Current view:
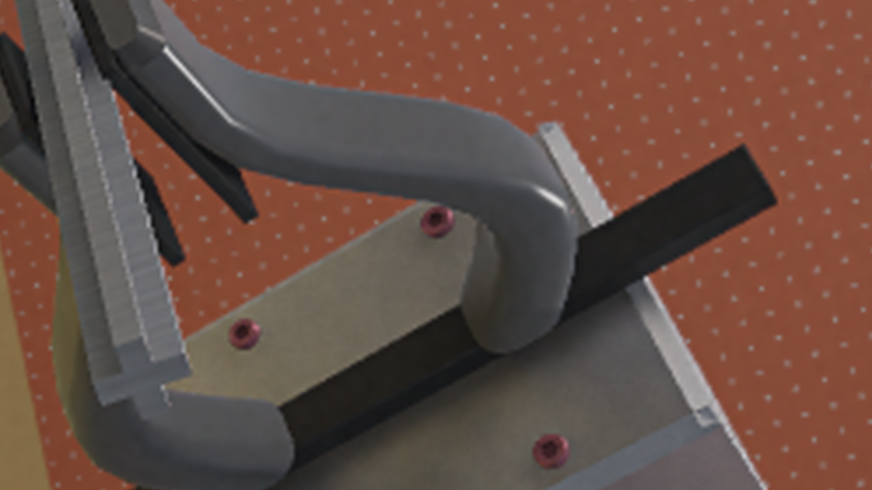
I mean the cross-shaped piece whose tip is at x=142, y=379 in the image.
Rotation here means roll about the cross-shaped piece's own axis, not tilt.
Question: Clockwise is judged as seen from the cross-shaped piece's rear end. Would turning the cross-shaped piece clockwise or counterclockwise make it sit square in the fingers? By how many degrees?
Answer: clockwise, 16°
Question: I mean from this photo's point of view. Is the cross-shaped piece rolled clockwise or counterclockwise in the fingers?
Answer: clockwise
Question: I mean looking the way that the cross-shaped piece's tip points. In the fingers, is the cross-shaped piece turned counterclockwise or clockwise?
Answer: counterclockwise
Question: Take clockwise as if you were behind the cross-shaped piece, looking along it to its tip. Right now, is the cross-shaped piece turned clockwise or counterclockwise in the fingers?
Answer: counterclockwise
